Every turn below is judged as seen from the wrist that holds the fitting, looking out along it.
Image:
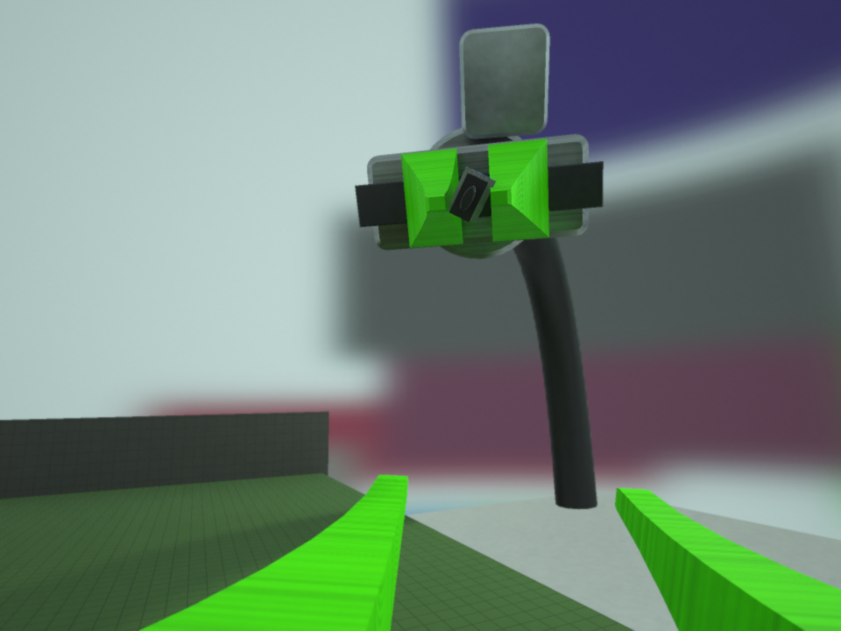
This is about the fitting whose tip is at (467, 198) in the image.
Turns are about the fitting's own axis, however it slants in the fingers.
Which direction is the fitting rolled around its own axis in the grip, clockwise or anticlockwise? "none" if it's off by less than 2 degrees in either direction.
Anticlockwise

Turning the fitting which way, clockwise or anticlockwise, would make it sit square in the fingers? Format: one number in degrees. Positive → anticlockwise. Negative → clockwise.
-30
